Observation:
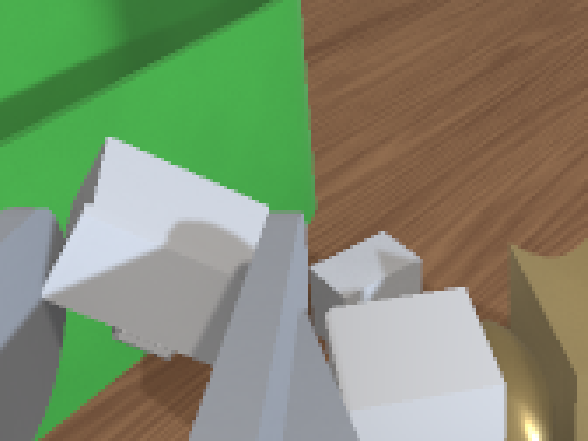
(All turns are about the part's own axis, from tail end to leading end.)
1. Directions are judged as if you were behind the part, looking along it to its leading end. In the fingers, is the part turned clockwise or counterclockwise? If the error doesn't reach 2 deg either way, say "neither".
Clockwise
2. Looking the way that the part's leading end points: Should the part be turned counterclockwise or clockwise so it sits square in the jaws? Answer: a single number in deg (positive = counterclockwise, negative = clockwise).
28
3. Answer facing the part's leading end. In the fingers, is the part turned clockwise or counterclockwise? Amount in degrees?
28 deg counterclockwise
